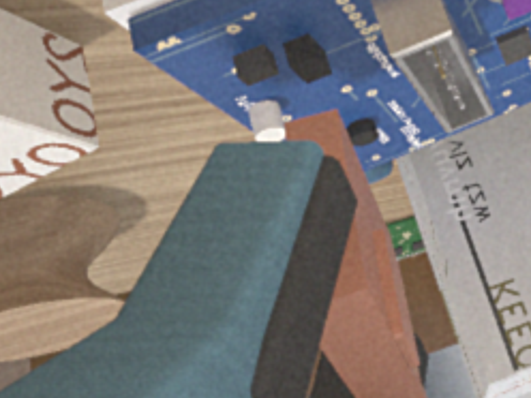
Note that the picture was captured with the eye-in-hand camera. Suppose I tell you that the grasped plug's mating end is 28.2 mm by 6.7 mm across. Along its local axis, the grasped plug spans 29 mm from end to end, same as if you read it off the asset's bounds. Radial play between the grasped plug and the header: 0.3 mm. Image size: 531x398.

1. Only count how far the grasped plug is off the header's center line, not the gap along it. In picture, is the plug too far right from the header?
No
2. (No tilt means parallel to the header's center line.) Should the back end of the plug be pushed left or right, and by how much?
Right, 3°
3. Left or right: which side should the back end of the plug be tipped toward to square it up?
Right
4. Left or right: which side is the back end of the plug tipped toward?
Left
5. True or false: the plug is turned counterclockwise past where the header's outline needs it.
False
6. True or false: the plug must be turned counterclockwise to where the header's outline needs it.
True
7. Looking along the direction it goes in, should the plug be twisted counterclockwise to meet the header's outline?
Yes.
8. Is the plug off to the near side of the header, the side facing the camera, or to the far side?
near
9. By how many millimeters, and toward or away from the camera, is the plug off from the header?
6.3 mm toward the camera.
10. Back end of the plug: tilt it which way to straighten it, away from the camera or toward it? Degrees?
Away from the camera, 20°
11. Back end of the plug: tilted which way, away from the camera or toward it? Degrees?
Toward the camera, 20°
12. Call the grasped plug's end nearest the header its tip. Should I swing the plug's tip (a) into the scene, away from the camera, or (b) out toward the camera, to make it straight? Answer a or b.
b
